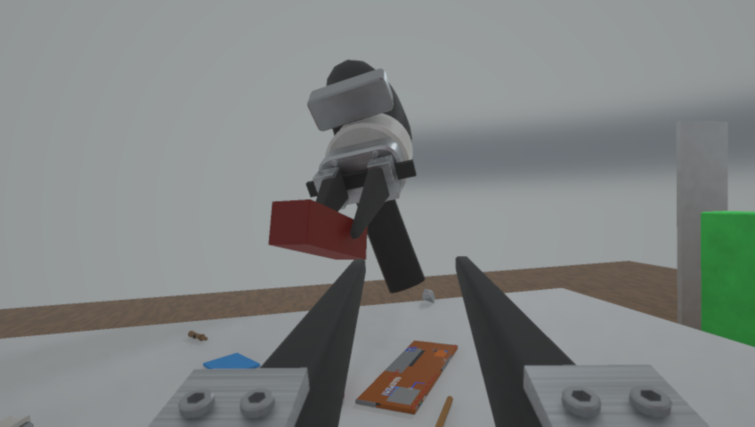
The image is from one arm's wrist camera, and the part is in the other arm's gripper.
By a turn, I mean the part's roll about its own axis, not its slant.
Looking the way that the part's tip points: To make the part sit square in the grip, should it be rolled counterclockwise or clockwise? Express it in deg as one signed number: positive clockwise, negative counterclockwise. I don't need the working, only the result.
9.3
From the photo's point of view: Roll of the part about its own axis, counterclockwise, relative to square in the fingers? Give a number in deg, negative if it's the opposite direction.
-9.3
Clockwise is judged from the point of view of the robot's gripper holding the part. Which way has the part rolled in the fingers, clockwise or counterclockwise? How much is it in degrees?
9.3 degrees counterclockwise
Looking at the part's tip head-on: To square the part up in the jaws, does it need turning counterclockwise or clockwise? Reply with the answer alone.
counterclockwise
